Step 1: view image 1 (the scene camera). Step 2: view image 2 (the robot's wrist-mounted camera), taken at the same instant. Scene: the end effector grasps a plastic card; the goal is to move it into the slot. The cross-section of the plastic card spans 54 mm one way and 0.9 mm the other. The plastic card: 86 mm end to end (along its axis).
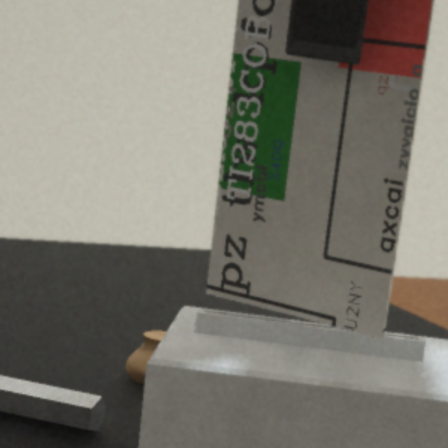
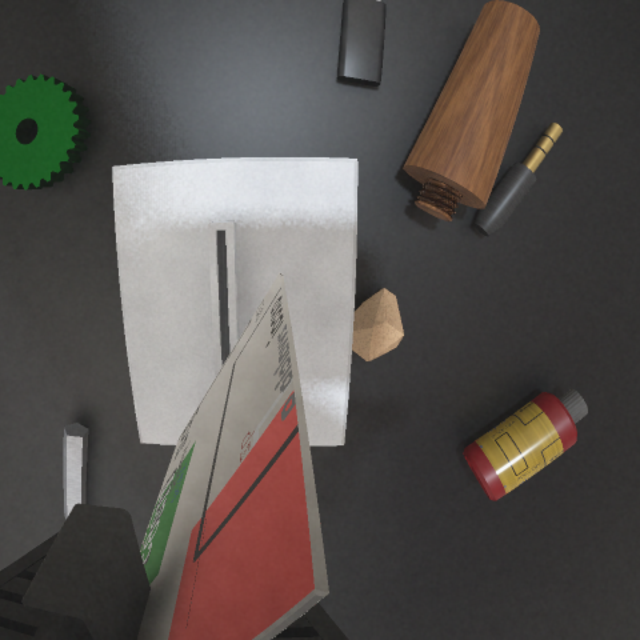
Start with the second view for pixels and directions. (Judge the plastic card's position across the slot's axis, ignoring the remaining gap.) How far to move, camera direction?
5.4 mm toward the camera.
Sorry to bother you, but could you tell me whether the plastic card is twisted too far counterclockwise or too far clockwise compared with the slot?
Clockwise
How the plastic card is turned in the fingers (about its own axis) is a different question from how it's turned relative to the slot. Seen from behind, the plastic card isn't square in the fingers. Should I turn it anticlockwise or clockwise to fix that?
anticlockwise
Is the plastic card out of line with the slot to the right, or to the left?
right
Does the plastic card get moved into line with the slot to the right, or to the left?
left
